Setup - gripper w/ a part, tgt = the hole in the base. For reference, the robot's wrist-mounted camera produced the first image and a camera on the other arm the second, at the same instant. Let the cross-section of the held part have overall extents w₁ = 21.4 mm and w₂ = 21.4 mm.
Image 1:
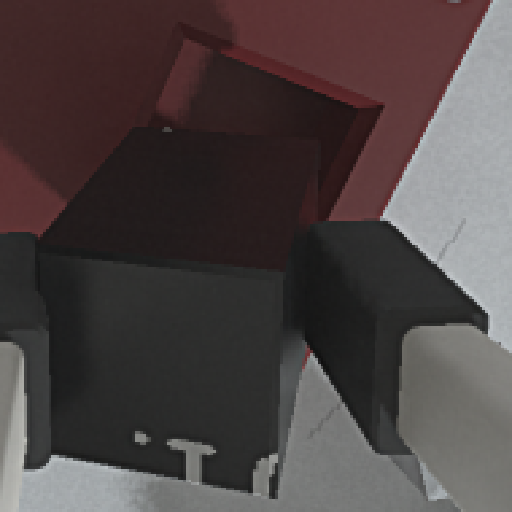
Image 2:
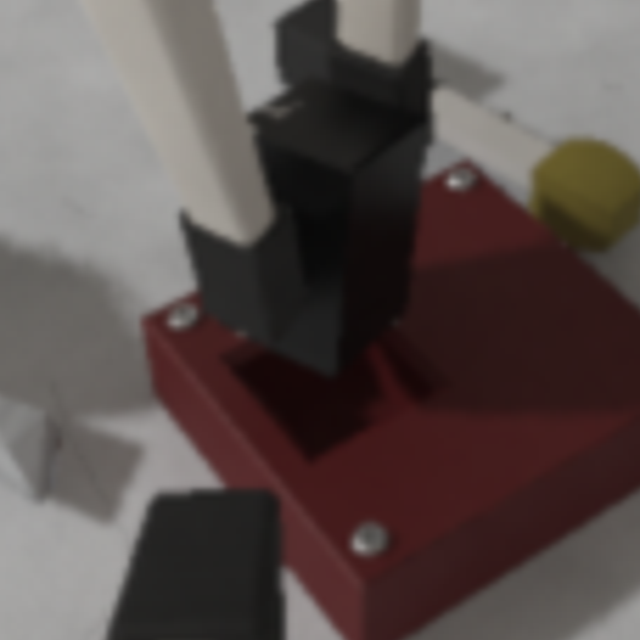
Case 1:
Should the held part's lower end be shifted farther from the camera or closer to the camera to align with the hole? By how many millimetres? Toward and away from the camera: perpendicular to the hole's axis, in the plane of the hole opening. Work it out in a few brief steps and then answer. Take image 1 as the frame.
Image 1: tip at (223, 216), hole at (235, 160)
Image 2: tip at (314, 322), hole at (334, 370)
Let g be the gap along the axis, d the offset away from image 1's camera, and s the offset to the right in image 1
s ≈ -2.9 mm
In image 1 it looks 6.0 mm out along the axis: 0.31 g + 0.95 d + 0.03 s = 6.0
In image 2 it looks 7.7 mm out along the axis: 0.65 g + 0.29 d - 0.7 s = 7.7
Solving: g = 6.9 mm, d = 4.2 mm
Answer: Closer, 4.2 mm
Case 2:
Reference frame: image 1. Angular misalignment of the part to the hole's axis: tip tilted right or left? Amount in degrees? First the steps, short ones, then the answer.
Tip at (223, 216)
30 mm back along its center line: (168, 339)
If it were straight, that would be at (247, 336)
The difference has a component of 78.3 px left
At about 11.05 px/mm, that's 78.3 / 11.05 = 7.1 mm
Its tail end leans asin(7.1 / 30) = 14° that way, so its tip points right
Answer: Right, 14 degrees
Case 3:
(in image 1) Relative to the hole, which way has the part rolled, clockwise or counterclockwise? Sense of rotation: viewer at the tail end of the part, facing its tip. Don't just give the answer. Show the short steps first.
Across its tip, its midline runs from (141, 208) to (311, 225)
Matched to the hole, that would run from (147, 178) to (303, 255)
So it's rolled about 23° counterclockwise
Answer: Counterclockwise
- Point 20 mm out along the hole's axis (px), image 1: (251, 219)
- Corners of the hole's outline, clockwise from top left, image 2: (234, 357), (353, 296), (436, 383), (314, 451)
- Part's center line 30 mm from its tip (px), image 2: (327, 155)
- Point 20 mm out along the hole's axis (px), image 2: (330, 282)
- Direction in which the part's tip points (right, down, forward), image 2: [-0.08, 0.84, 0.54]
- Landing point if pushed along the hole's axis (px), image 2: (316, 350)
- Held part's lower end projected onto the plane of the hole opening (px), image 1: (220, 197)
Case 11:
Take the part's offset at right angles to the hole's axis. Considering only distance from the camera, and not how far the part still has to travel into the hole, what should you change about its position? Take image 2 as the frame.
Move it closer to the camera
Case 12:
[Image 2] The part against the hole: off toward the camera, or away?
away
